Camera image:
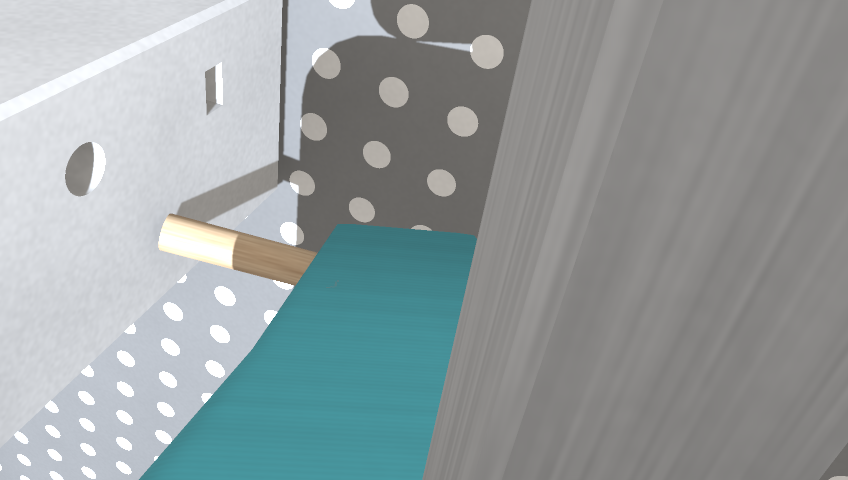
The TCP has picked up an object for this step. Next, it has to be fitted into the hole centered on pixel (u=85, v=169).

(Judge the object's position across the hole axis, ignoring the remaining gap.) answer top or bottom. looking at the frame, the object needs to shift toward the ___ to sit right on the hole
top

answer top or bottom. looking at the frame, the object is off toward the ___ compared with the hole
bottom

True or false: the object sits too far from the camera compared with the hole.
True

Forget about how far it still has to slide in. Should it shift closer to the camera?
Yes

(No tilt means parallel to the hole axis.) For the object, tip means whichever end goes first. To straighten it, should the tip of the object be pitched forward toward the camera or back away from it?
The tip should be pitched back away from the camera.

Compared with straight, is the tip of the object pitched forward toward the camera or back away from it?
The tip is pitched forward toward the camera.
